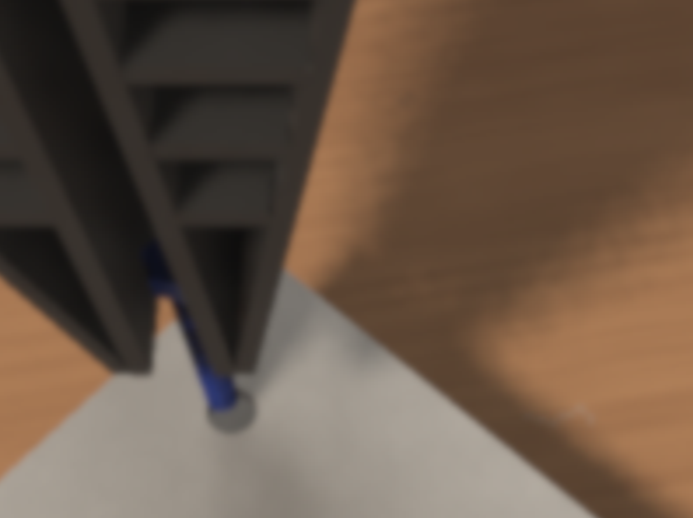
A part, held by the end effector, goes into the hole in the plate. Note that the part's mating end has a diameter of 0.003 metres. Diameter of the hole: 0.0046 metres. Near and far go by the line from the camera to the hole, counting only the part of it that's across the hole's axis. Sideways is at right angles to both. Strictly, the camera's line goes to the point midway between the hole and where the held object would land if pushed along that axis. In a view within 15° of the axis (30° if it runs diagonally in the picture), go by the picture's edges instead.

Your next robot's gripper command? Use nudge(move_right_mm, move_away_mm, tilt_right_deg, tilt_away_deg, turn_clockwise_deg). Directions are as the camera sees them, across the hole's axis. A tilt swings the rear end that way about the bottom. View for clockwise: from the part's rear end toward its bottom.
nudge(0.4, -0.1, 0, 0, 0)
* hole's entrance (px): (231, 410)
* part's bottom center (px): (222, 398)
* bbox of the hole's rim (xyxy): [206, 388, 257, 433]
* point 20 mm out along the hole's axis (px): (193, 299)
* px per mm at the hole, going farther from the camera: 9.9
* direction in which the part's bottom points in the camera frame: [0.00, 0.40, 0.92]
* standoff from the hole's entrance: 2.5 mm
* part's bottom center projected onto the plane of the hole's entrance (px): (227, 411)
